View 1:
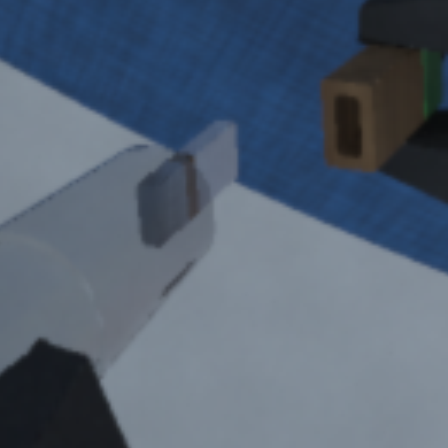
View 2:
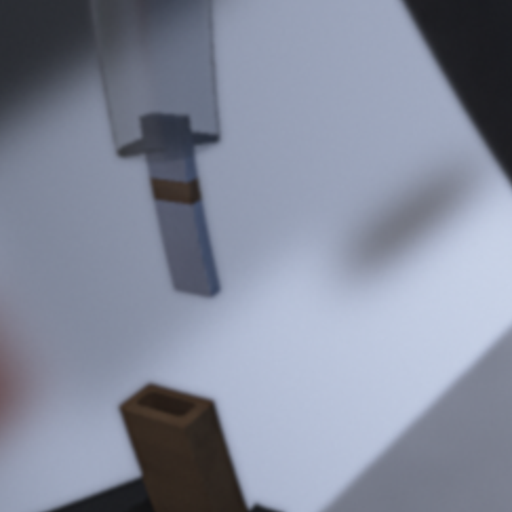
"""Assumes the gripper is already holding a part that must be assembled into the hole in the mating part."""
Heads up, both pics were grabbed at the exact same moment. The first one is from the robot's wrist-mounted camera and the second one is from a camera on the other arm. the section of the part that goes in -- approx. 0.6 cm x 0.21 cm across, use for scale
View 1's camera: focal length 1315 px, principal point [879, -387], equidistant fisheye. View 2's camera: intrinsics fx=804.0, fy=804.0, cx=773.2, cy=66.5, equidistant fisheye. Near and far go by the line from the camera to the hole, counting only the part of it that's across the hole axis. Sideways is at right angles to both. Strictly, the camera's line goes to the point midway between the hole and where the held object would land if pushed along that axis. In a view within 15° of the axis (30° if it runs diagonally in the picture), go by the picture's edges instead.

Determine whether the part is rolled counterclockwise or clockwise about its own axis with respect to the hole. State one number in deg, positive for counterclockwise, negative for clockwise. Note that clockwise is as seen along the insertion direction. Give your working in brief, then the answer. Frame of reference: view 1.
Across its tip, its midline runs from [226, 120] to [230, 175]
Matched to the hole, that would run from [226, 119] to [230, 175]
So it's rolled about 1° clockwise
Answer: -1

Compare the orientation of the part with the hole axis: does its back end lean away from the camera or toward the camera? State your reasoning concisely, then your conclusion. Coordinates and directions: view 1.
If it were straight, the part would be seen about 34° from end-on
It's seen about 31° from end-on
Its back end leans 34 - 31 = 3° toward the camera, so its tip points away from the camera
Answer: Toward

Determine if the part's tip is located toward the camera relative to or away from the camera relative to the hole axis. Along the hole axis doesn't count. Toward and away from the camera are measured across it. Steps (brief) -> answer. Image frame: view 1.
View 1: tip at [228, 147], hole at [348, 126]
View 2: tip at [197, 291], hole at [165, 403]
Let g be the gap along the axis, d the offset away from view 1's camera, and s the offset downward in view 1
s ≈ -5.9 mm
In view 1 it looks 11.0 mm out along the axis: 0.49 g + 0.87 d + 0.04 s = 11.0
In view 2 it looks 10.6 mm out along the axis: 0.88 g + 0.47 d + 0.05 s = 10.6
Solving: g = 7.8 mm, d = 8.5 mm
Answer: Away

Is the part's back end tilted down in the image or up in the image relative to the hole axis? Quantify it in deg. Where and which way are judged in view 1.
2 deg down

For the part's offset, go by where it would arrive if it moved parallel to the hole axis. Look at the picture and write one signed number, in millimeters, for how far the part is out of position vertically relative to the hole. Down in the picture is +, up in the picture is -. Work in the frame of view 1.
-5.9 mm

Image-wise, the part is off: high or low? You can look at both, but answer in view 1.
High
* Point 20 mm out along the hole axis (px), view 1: [270, 195]
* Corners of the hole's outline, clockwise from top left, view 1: [333, 93], [359, 97], [362, 158], [337, 155]
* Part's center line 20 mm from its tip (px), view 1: [143, 220]
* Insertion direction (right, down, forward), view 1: [-0.02, 0.05, 1.00]
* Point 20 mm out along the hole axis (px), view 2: [120, 210]
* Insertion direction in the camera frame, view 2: [-0.02, 0.99, 0.14]
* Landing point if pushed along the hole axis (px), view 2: [212, 357]
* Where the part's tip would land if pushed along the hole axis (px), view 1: [260, 124]

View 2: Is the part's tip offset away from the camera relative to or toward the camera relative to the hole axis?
Away
